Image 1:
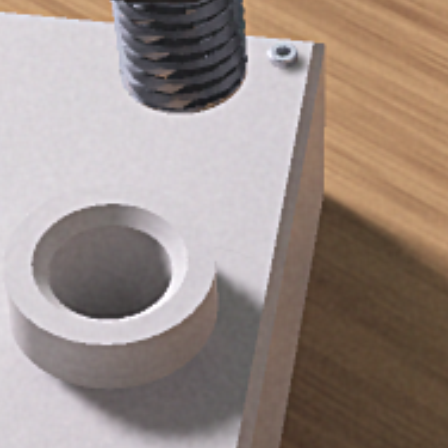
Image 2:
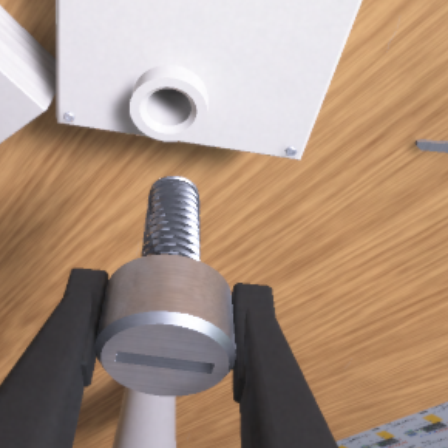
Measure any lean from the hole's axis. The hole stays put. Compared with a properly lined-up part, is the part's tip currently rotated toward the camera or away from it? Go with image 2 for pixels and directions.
The tip is rotated 3° away from the camera.
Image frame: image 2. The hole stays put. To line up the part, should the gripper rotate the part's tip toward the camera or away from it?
Rotate the tip 3° toward the camera.
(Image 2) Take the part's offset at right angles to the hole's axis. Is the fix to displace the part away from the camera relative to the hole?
No
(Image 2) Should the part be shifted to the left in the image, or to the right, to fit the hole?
It should be shifted to the left.
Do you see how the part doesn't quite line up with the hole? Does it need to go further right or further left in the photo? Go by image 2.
It needs to go further left.
